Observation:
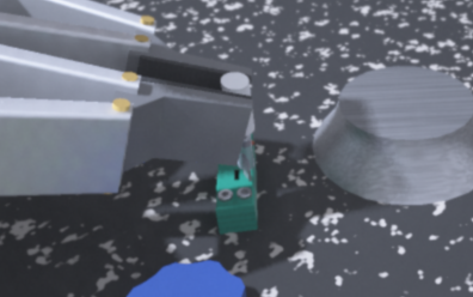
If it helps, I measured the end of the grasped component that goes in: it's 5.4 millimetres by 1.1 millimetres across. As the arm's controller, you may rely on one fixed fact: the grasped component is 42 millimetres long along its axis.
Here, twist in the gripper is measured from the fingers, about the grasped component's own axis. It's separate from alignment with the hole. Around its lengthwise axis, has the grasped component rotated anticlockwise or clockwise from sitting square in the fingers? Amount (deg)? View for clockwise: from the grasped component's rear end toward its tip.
Can't tell exactly from this view: probably between 1° clockwise and 30° anticlockwise. A closer look or another angle would help.
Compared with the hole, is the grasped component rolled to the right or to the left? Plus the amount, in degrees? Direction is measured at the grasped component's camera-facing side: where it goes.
Hard to tell from this view: probably between 11° right and 43° right. A closer look or another angle would help.
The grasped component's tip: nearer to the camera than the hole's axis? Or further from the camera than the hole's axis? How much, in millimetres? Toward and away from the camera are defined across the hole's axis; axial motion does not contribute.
5.1 mm nearer
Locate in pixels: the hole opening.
(236, 174)
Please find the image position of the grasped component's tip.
(247, 177)
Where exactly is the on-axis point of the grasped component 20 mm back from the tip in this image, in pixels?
(241, 133)
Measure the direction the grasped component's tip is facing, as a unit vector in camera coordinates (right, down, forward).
[-0.01, 0.85, 0.53]
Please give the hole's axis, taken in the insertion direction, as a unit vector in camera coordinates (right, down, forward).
[-0.01, 0.86, 0.52]
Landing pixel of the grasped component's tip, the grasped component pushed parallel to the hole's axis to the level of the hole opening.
(248, 181)
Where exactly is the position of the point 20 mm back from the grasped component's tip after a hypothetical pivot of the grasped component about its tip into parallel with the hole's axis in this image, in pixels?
(242, 133)
